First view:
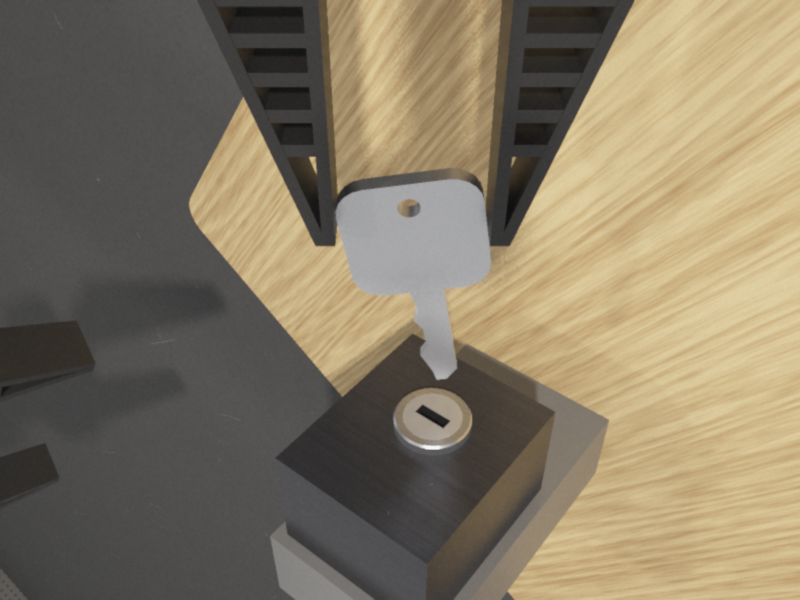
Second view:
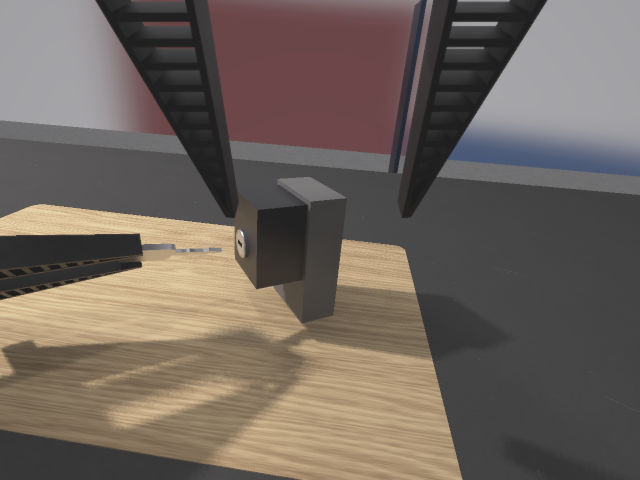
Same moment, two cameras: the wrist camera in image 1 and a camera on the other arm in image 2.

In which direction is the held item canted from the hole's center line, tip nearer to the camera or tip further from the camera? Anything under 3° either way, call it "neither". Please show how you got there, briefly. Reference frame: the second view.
If it were straight, the held item would be seen about 77° from end-on
It's seen about 69° from end-on
Its tail end leans 77 - 69 = 8° nearer to the camera, so its tip points further from the camera
Final answer: further
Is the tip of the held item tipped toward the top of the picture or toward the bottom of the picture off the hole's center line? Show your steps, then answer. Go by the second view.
Tip at [221, 250]
30 mm back along its center line: [166, 252]
If it were straight, that would be at [165, 258]
The difference has a component of 5.5 px toward the top of the picture
At about 1.89 px/mm, that's 5.5 / 1.89 = 2.9 mm
Its tail end leans asin(2.9 / 30) = 6° that way, so its tip points toward the bottom of the picture
Final answer: down
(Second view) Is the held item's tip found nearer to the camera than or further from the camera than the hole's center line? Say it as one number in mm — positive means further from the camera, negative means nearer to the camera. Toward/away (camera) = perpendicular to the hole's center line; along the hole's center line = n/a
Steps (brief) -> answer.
The second view: tip at [221, 250], hole at [240, 243]
The first view: tip at [441, 375], hole at [432, 416]
Let g be the gap along the axis, d the offset away from the second view's camera, and s the offset downward in the second view
s ≈ 2.0 mm
In the second view it looks 11.1 mm out along the axis: 0.96 g + 0.28 d = 11.1
In the first view it looks 1.5 mm across the axis (right is positive): 0.99 d + 0.14 s = 1.5
Solving: g = 11.2 mm, d = 1.2 mm
Final answer: +1.2
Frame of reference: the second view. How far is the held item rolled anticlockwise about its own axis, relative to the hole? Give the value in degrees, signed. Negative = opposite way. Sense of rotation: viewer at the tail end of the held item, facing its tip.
+38
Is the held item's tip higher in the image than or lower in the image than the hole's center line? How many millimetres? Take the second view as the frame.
lower, 2.0 mm
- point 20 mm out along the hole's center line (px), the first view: [435, 351]
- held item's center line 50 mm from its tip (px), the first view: [406, 189]
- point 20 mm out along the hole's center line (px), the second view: [205, 248]
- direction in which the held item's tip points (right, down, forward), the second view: [0.82, -0.03, 0.57]
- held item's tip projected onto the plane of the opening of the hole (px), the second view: [240, 247]
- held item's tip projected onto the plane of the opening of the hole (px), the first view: [439, 410]
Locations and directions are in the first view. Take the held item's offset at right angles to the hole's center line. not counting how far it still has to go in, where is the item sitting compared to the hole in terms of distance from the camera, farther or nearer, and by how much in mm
farther, 1.8 mm
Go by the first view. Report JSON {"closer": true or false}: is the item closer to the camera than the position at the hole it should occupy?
{"closer": false}
